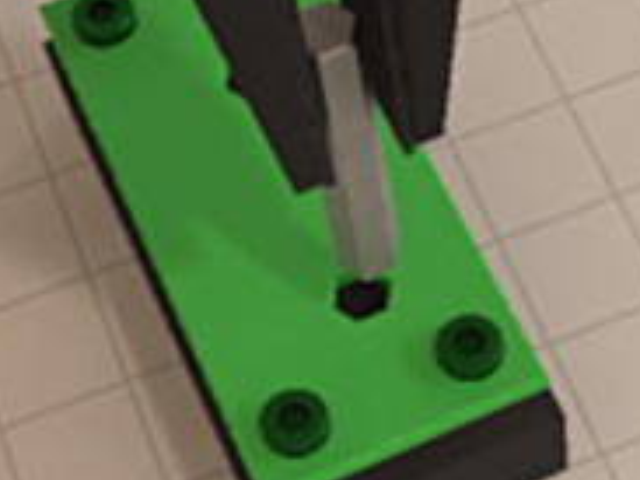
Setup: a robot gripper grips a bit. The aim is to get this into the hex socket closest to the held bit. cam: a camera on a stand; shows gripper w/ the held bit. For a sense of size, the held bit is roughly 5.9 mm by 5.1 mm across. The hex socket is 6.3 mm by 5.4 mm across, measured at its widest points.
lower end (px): [369, 254]
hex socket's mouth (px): [360, 292]
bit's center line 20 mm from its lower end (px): [343, 125]
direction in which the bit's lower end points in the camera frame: [0.02, 0.47, 0.88]
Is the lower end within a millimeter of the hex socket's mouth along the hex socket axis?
no
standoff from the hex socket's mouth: 11.5 mm
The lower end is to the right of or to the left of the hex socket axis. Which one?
right
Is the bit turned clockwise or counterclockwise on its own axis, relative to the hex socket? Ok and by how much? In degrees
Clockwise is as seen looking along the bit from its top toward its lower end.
0 degrees
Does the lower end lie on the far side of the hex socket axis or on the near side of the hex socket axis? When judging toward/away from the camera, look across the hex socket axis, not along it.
near side
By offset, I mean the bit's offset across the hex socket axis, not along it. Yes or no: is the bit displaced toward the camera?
Yes
